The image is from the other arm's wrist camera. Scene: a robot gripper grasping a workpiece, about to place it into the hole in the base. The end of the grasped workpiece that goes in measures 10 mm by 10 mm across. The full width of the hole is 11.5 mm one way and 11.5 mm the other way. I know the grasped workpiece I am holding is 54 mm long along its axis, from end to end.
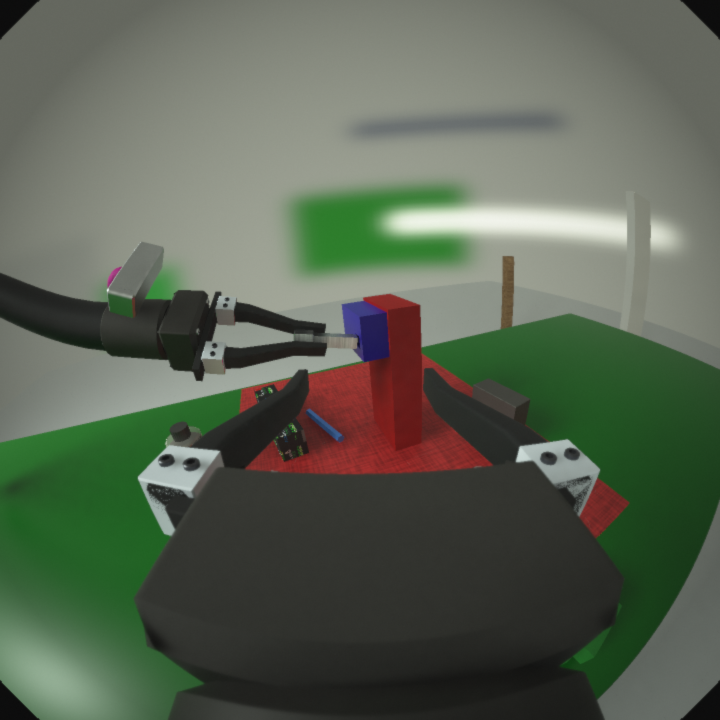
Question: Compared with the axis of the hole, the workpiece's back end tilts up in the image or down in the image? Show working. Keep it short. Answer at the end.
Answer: Tip at (356, 341)
50 mm back along its center line: (298, 339)
If it were straight, that would be at (299, 352)
The difference has a component of 13.2 px up in the image
At about 1.18 px/mm, that's 13.2 / 1.18 = 11.2 mm
Its back end leans asin(11.2 / 50) = 13° that way, so its tip points down in the image
Final answer: Up
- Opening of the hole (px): (357, 341)
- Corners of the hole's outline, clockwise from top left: (355, 333), (358, 336), (360, 349), (356, 345)
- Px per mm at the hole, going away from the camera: 0.3
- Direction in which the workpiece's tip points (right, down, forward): [0.99, 0.03, 0.17]
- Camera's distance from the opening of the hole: 26.6 cm
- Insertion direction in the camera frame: [0.95, -0.20, 0.24]
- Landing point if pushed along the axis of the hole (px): (358, 341)
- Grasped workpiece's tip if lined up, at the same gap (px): (355, 341)
